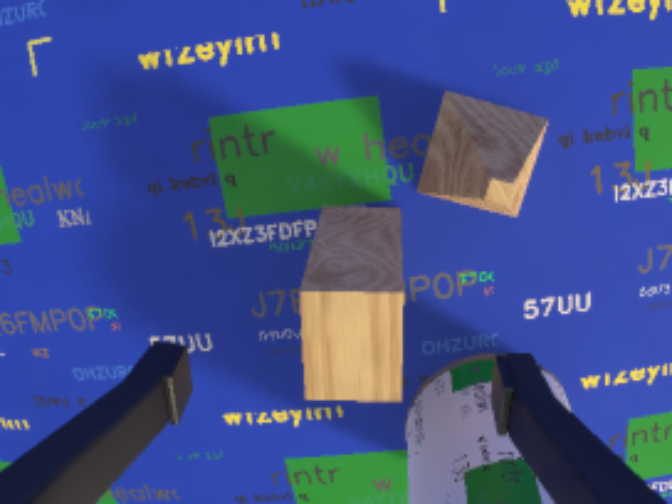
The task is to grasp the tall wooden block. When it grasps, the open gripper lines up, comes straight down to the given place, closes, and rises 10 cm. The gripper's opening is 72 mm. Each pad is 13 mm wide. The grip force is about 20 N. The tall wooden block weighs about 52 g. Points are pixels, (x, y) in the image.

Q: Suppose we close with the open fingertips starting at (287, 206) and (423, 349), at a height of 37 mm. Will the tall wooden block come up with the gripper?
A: Yes
